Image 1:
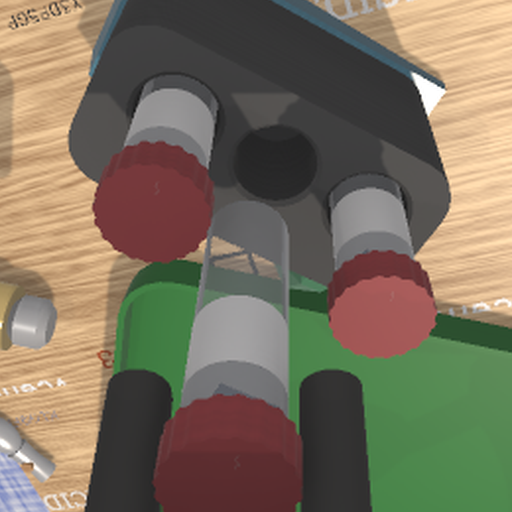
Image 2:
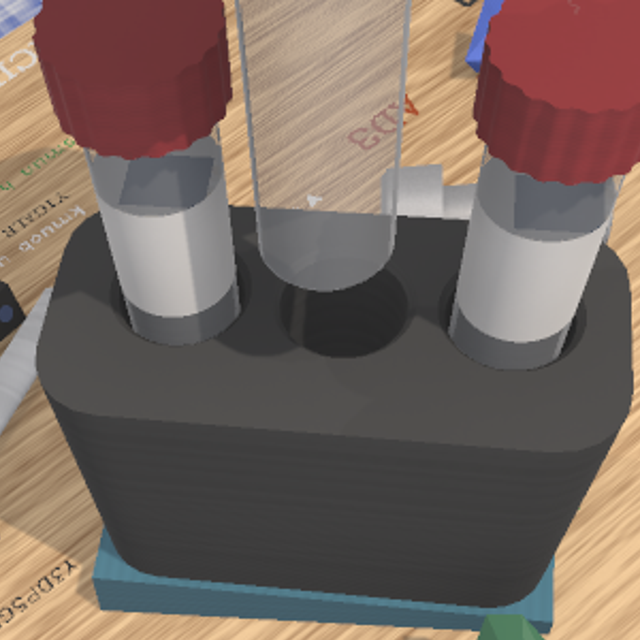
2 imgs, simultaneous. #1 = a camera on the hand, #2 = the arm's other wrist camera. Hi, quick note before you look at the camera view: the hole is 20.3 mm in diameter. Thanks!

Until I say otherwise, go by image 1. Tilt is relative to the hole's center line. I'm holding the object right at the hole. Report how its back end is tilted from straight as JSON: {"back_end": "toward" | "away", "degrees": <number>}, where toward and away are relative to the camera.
{"back_end": "toward", "degrees": 3}

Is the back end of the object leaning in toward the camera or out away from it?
toward

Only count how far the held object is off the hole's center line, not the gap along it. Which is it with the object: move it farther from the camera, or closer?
Move it closer to the camera, 7 mm.

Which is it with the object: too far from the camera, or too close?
Too far from the camera, 7 mm.

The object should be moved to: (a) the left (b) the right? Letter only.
b

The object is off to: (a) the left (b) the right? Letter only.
a

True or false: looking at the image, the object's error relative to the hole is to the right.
False
